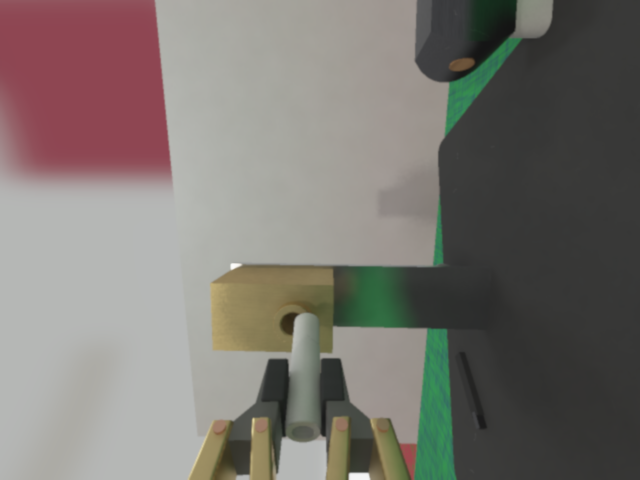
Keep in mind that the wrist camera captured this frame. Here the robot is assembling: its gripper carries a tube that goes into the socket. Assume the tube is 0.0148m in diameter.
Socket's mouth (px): (293, 324)
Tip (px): (306, 322)
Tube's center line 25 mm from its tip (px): (305, 356)
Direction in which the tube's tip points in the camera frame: [-0.02, -0.45, 0.89]
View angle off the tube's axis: 43°
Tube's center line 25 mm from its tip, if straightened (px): (303, 342)
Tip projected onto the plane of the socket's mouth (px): (307, 319)
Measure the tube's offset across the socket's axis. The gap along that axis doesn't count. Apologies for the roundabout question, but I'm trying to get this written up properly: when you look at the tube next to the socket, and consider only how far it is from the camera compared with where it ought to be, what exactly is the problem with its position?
It's too close to the camera
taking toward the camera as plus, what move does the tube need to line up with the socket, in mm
-5.8 mm
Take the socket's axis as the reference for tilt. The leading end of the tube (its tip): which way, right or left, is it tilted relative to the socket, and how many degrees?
Left, 7°
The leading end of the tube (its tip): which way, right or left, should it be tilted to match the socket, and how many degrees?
Right, 7°
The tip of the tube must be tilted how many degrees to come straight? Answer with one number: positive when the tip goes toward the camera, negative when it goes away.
-19°
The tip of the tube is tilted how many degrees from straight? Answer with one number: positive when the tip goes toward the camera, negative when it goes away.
+19°
